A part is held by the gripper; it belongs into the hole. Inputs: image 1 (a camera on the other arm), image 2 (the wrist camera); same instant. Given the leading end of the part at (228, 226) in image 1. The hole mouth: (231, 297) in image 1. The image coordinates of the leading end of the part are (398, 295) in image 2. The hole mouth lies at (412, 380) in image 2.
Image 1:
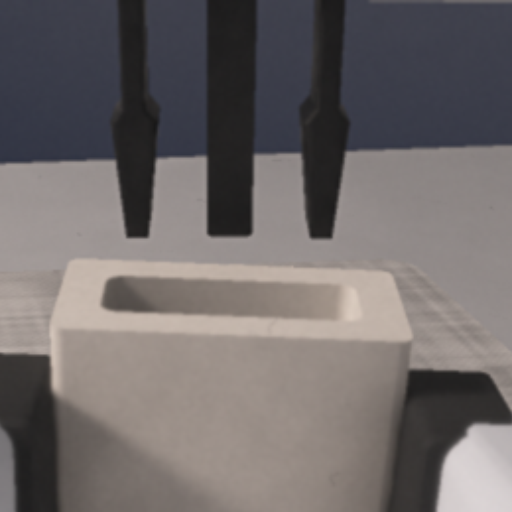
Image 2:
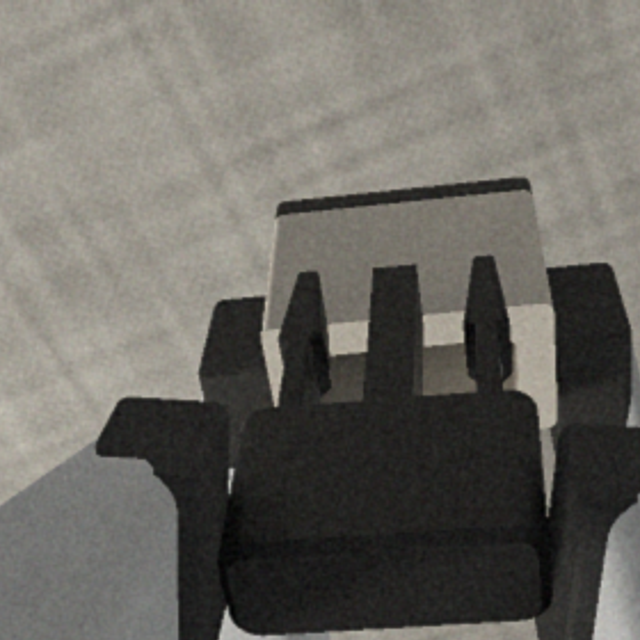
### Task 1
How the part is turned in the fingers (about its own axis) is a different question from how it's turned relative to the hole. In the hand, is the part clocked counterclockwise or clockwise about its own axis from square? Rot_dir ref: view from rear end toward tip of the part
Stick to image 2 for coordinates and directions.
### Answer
counterclockwise
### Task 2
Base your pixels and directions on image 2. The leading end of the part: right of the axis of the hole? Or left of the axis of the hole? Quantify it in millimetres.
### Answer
1.3 mm left
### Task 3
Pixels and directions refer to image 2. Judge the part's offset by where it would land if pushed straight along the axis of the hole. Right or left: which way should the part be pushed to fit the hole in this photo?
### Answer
It should be pushed to the right.
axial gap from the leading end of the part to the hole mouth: 2.5 mm
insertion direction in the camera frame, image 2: [0.00, -0.66, 0.75]
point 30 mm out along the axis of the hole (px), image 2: (418, 555)
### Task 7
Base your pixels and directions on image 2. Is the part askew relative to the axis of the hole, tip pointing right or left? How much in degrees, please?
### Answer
2° right
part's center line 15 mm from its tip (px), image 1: (230, 77)
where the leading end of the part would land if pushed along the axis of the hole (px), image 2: (398, 282)
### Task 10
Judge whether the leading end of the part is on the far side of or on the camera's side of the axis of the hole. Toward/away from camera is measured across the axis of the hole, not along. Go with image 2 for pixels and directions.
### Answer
camera's side
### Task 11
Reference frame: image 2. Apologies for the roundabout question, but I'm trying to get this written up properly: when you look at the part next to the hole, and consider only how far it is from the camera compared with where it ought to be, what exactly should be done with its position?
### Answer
Move it farther from the camera
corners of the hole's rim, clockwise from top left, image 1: (107, 275), (355, 285), (364, 321), (98, 311)
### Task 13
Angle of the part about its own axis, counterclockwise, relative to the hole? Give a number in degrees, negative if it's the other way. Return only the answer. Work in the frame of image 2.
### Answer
0
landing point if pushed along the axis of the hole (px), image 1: (227, 249)
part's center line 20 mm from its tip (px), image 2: (393, 404)
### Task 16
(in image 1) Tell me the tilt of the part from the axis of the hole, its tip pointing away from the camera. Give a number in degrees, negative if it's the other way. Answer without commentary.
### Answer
0
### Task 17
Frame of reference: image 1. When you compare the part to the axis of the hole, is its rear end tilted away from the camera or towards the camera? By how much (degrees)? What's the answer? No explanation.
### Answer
0°
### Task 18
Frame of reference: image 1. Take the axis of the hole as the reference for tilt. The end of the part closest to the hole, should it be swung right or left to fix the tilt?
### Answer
It should be swung left.
